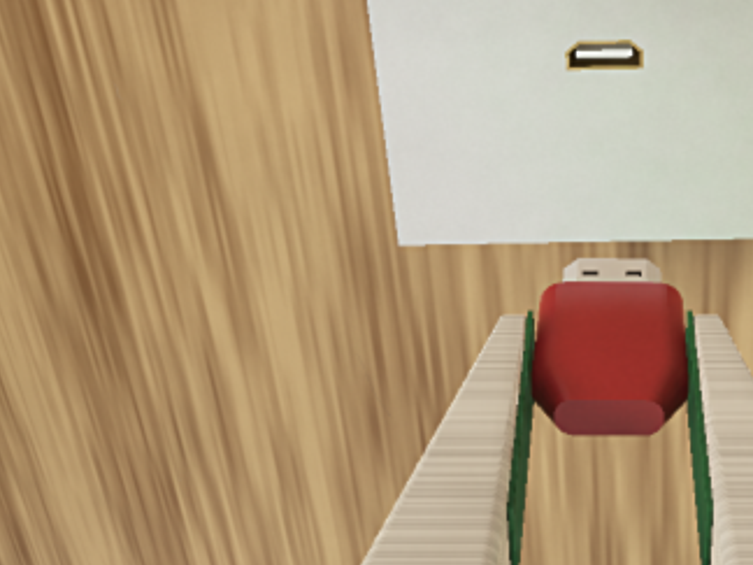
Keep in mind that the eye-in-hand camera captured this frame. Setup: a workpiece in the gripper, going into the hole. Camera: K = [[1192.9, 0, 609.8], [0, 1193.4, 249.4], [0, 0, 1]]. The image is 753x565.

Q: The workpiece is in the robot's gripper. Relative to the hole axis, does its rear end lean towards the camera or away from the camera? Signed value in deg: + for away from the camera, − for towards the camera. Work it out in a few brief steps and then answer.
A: Tip at [612, 270]
30 mm back along its center line: [609, 398]
If it were straight, that would be at [612, 398]
The difference has a component of 0.4 px away from the camera
At about 6.44 px/mm, that's 0.4 / 6.44 = 0.1 mm
Its rear end leans asin(0.1 / 30) = 0° that way
Final answer: 0
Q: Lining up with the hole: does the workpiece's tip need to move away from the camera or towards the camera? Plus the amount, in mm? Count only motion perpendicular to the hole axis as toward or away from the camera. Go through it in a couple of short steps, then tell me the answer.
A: Tip at [612, 270], hole at [604, 55]
Gap along the axis ≈ 77.4 mm
Pushed straight in, it lands at [611, 68]
Its miss has a component of 13.7 px away from the camera
Scale that way ≈ 4.69 px/mm
Offset = 13.7 / 4.69 = 2.9 mm
Final answer: towards, 2.9 mm
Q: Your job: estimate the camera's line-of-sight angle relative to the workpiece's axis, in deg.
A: 32°
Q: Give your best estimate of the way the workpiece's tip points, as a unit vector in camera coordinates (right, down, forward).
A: [0.01, -0.51, 0.86]
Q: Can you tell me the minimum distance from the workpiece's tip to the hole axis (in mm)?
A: 3.3 mm
